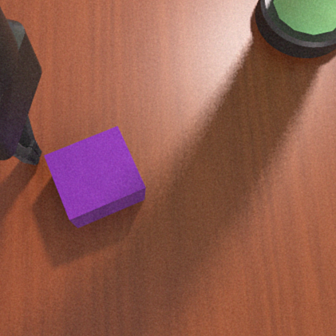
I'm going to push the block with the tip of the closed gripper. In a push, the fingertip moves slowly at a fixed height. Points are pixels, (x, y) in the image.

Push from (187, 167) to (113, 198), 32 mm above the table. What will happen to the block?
It slides, and turns clockwise by about 35° (seen from above).
